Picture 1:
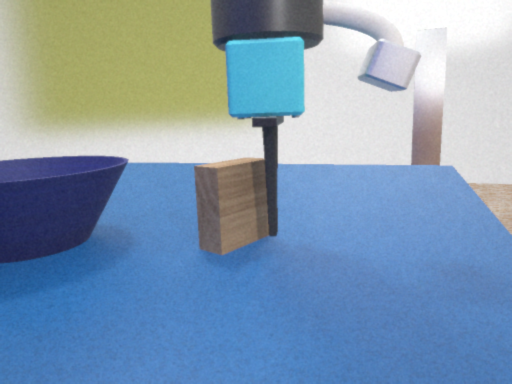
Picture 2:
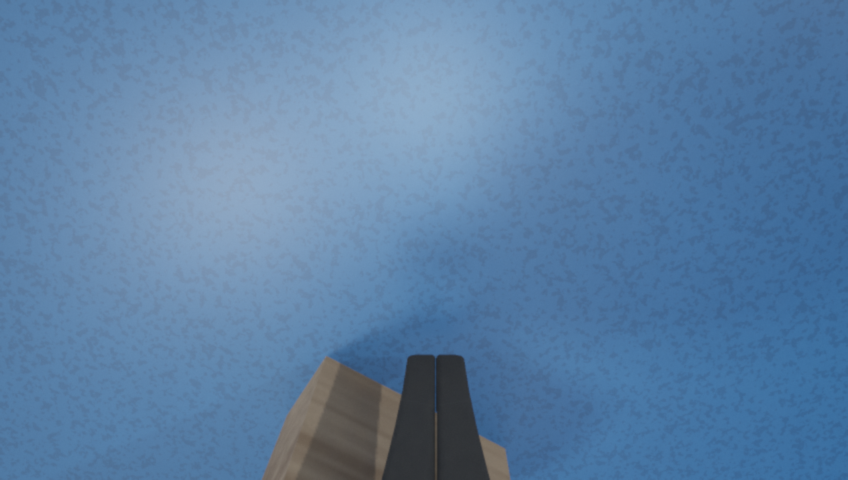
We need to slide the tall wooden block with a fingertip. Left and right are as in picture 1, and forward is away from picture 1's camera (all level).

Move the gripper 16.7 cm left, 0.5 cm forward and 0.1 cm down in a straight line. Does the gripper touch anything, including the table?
Yes.
